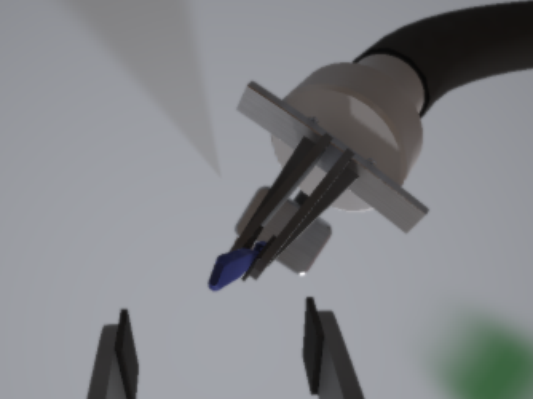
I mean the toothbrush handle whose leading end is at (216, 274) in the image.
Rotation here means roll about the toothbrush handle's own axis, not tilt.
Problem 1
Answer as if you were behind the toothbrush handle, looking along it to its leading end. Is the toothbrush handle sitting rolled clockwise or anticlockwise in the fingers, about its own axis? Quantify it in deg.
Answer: Clockwise, 15°

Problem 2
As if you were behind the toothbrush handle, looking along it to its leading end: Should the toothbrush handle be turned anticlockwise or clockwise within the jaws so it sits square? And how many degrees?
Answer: Anticlockwise, 15°

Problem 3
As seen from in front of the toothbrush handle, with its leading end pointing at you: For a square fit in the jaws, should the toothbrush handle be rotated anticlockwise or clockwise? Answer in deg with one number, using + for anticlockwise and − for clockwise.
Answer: -15
